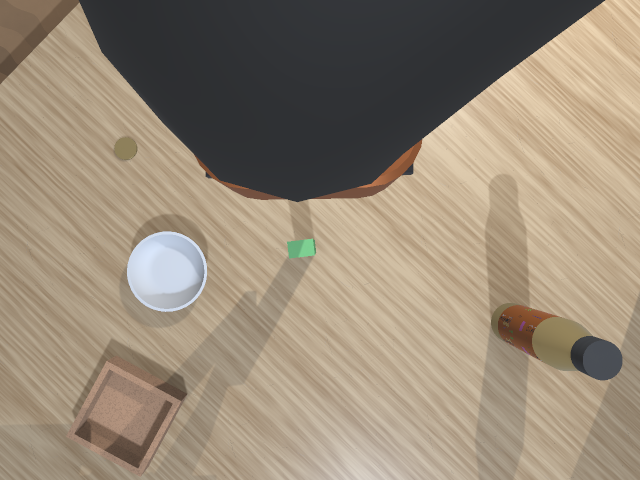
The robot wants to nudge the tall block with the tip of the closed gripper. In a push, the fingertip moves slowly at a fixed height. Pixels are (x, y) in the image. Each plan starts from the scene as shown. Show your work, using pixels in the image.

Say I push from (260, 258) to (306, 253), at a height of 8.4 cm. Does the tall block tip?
Center of mass: (303, 247)
The push is 8.4 cm up, and the edge of the base is 1.1 cm past the center of mass.
Tipping takes table friction over about 0.1, and most tables have more.
Answer: Yes.

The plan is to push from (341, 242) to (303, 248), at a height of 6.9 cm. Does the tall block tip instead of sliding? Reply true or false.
Center of mass: (303, 247)
The push is 6.9 cm up, and the edge of the base is 1.1 cm past the center of mass.
Tipping takes table friction over about 0.2, and most tables have more.
Answer: true
